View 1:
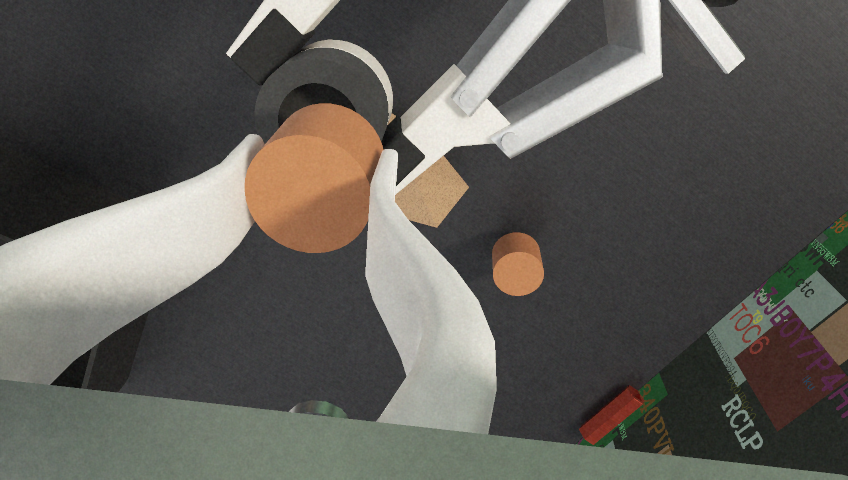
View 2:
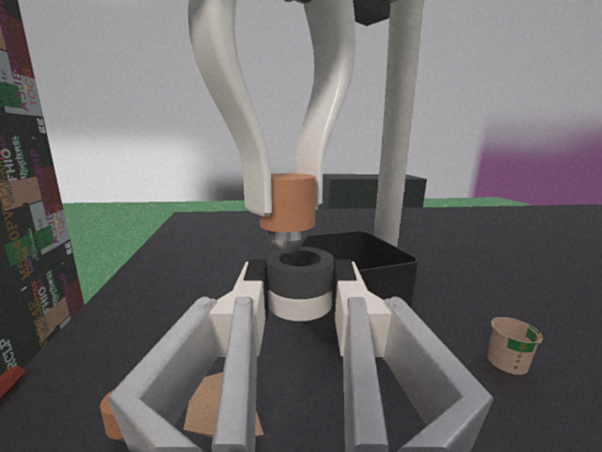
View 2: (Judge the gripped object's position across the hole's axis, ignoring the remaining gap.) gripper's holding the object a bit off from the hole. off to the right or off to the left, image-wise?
to the left

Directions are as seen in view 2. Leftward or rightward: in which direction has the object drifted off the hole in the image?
Leftward

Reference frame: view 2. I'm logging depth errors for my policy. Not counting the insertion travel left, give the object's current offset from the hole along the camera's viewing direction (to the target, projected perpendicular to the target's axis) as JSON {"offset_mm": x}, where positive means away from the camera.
{"offset_mm": -2.5}
